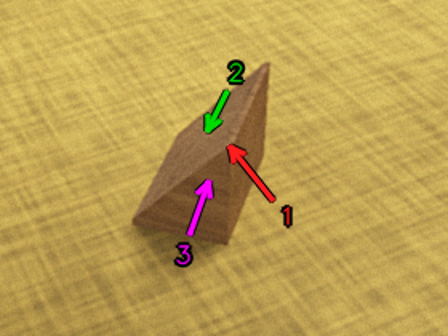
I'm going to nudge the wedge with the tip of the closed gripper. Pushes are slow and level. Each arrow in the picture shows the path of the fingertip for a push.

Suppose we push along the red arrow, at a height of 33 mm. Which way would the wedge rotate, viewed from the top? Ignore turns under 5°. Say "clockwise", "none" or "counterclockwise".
clockwise
